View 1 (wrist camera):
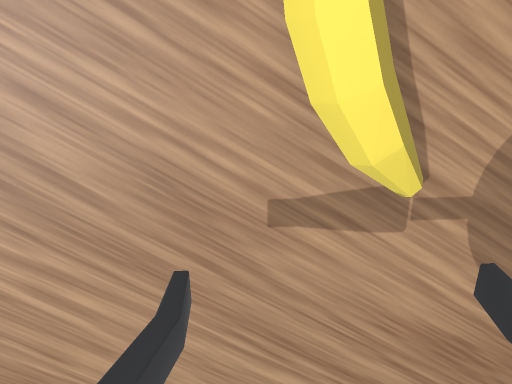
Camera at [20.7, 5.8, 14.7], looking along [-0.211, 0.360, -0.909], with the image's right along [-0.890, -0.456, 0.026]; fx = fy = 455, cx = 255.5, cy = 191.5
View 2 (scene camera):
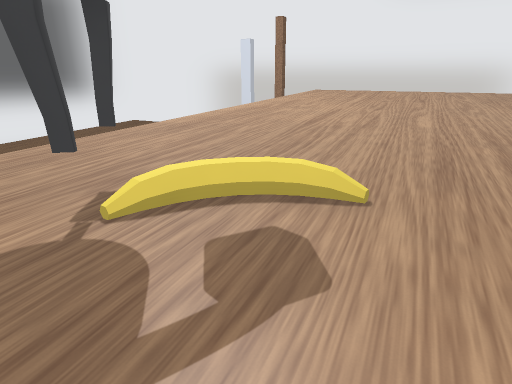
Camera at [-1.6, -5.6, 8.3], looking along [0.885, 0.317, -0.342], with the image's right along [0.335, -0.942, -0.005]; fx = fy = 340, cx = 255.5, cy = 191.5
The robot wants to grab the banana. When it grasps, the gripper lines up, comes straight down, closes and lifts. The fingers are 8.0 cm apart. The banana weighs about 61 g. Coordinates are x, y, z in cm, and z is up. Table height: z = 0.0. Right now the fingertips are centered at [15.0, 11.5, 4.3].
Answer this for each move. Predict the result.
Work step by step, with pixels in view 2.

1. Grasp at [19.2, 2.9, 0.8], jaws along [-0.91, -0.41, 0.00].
Open fingertips: [239, 167] and [245, 204]
Their height above the table: 0.8 cm
Way in: clear.
The fingers overlap it by 1.6 cm from their tips.
Width at the pads: 2.7 cm
Once gripped, the pads press on it head-on.
Weight: about 61 g
Center of mass: [238, 180], 0.8 cm horizontally from the middle of where it's gripped
The pads can hold that.
Answer: It's held firmly, and lifts cleanly.
